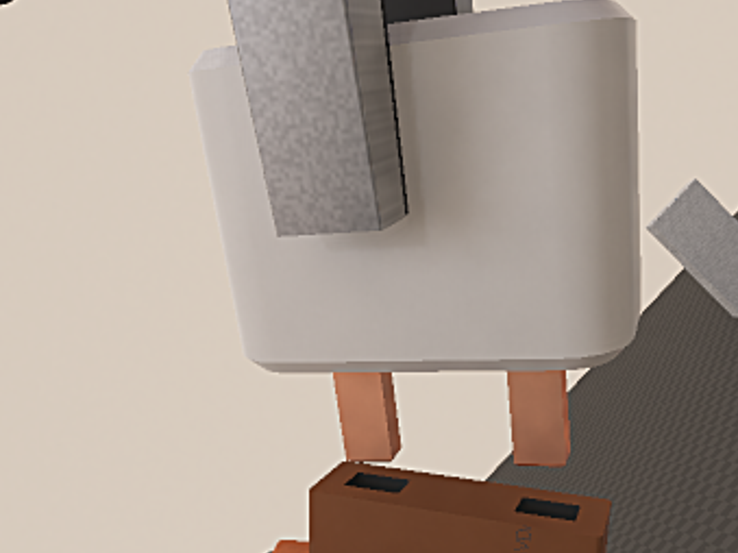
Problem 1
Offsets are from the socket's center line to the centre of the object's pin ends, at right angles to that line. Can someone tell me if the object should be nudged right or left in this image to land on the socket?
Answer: It should be nudged right.
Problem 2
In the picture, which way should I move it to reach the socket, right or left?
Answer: right
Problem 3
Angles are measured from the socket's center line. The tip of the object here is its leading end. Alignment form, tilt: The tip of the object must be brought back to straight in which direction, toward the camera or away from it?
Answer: The tip must be brought back 5° toward the camera.
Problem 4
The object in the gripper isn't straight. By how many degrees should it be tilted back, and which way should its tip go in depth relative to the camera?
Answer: 5°, tip toward the camera
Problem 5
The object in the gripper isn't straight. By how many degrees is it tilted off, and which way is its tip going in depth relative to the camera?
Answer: 5°, tip away from the camera
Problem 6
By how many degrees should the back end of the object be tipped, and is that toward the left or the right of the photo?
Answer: 8°, toward the right.
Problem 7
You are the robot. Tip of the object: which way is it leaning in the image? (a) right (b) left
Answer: a
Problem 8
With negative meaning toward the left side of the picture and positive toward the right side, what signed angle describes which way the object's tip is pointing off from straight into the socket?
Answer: +8°
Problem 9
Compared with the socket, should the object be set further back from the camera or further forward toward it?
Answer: Further forward
